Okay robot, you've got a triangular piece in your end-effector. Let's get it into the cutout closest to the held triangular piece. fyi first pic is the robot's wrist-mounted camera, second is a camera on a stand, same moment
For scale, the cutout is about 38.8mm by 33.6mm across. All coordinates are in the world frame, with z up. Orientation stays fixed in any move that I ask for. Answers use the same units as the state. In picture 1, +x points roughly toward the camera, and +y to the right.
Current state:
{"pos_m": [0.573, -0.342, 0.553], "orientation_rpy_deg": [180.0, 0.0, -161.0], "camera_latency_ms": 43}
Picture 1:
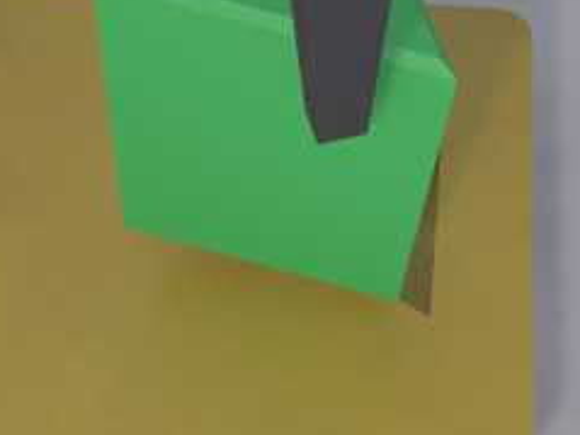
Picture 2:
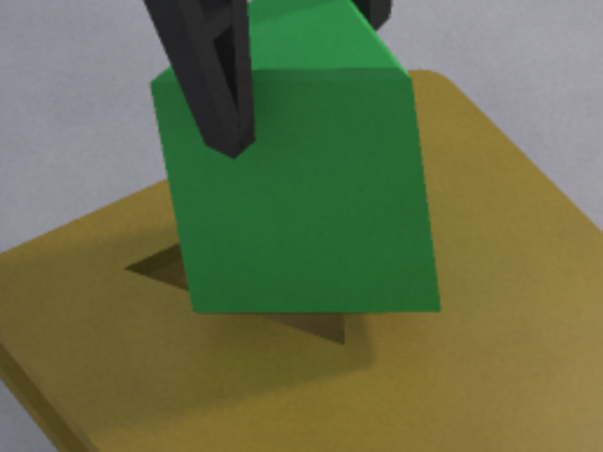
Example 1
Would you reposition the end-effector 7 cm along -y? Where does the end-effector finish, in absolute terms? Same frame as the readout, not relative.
[0.573, -0.412, 0.553]
